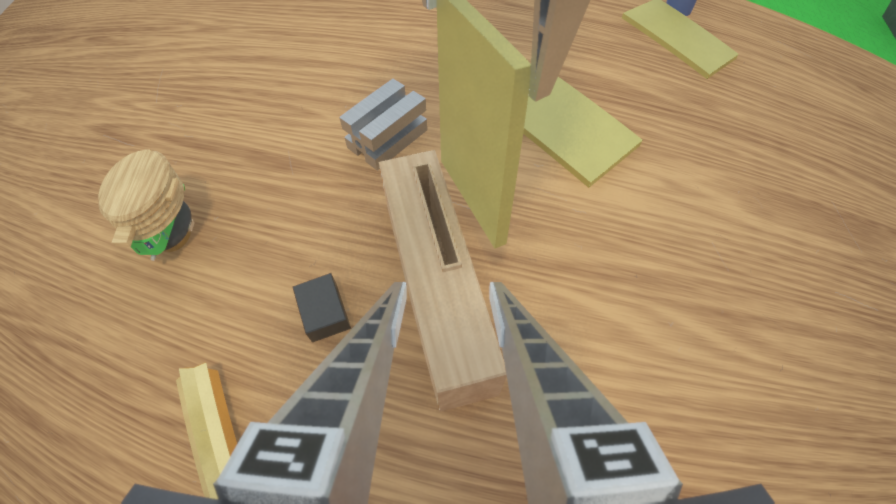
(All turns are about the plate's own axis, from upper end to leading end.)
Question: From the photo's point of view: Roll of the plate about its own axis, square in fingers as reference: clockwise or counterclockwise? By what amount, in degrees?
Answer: Clockwise, 9°

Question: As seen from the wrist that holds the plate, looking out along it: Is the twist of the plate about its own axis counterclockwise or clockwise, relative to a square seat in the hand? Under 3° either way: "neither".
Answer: Clockwise

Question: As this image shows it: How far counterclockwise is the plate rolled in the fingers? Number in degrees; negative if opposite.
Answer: -9
